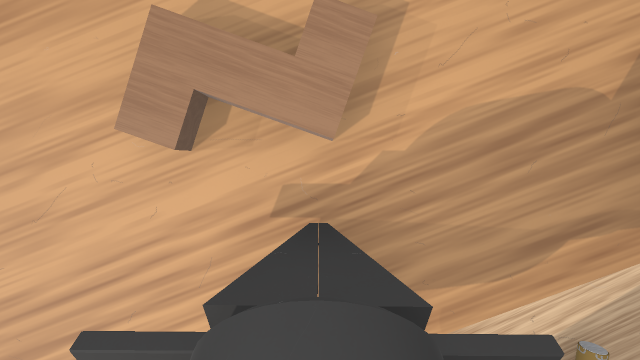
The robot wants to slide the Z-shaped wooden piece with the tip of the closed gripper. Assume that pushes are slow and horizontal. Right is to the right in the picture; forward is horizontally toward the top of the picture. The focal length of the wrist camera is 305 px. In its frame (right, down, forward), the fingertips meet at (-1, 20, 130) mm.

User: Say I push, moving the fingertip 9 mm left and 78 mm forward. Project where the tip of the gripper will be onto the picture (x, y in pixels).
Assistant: (296, 38)

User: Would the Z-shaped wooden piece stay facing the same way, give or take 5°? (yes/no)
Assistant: no

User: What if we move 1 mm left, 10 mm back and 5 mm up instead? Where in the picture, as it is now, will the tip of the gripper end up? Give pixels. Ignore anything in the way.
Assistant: (315, 255)

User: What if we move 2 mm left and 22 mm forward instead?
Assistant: (314, 175)

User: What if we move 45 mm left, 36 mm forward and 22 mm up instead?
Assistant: (188, 137)

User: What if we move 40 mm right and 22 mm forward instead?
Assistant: (412, 175)
